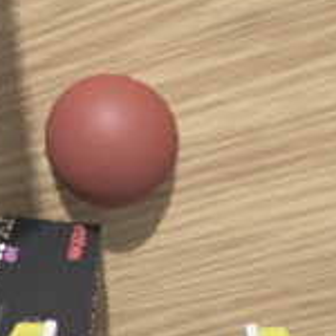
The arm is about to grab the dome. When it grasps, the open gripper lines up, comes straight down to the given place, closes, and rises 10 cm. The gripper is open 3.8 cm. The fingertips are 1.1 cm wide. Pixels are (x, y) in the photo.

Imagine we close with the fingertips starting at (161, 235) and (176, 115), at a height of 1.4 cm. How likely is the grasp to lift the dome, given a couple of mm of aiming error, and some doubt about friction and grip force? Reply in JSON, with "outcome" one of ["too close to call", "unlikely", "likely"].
{"outcome": "unlikely"}
